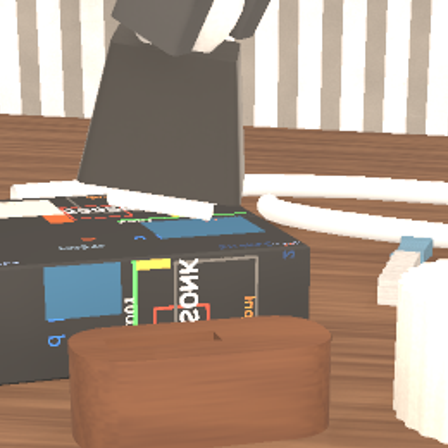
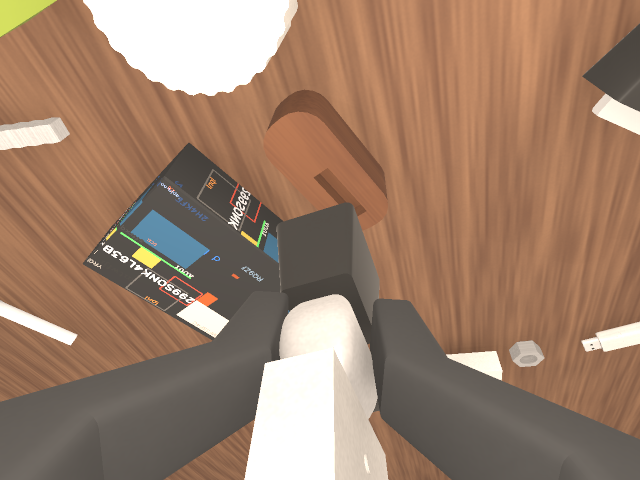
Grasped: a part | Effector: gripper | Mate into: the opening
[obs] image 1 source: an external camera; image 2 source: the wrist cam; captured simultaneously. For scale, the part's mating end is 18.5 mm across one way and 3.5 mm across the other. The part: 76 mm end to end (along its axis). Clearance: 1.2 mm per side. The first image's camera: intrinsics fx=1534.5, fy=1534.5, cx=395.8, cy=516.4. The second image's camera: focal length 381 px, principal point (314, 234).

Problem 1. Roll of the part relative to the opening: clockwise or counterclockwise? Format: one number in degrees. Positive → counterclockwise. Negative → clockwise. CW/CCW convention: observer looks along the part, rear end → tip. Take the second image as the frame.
-19

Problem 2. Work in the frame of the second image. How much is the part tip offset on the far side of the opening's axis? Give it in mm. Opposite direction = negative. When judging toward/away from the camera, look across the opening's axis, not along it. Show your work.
The second image: tip at (330, 243), opening at (340, 194)
The first image: tip at (160, 209), opening at (162, 339)
Let g be the gap along the axis, d the offset away from the second image's camera, and s the offset to the right in the second image
s ≈ -2.3 mm
In the second image it looks 13.9 mm out along the axis: 0.56 g + 0.83 d + 0.01 s = 13.9
In the first image it looks 22.9 mm out along the axis: 0.96 g + 0.13 d - 0.26 s = 22.9
Solving: g = 23.1 mm, d = 1.2 mm
=> 1.2

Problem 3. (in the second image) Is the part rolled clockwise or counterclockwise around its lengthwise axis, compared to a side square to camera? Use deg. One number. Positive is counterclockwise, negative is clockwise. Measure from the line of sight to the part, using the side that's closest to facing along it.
19

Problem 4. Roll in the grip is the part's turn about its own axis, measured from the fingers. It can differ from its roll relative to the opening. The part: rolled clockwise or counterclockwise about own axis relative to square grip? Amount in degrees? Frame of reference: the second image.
counterclockwise, 21°

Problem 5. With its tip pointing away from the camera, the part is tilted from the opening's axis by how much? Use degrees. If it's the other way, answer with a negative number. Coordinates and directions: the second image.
9

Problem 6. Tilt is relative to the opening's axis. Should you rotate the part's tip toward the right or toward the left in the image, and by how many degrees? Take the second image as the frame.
Toward the right, 3°

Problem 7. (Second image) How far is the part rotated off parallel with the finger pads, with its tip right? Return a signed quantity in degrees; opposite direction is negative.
-2
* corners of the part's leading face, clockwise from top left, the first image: (111, 199), (210, 214), (209, 220), (109, 205)
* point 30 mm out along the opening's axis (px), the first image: (159, 173)
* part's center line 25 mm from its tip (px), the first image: (174, 68)
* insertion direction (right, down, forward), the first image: [-0.04, 0.92, 0.40]
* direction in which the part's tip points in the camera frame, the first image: [-0.17, 0.86, 0.47]
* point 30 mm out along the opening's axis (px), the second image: (337, 258)
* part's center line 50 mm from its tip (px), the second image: (330, 402)
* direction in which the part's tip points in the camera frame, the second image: [0.03, -0.52, 0.85]
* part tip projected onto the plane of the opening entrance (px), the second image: (333, 197)
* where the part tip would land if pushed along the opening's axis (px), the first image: (162, 335)
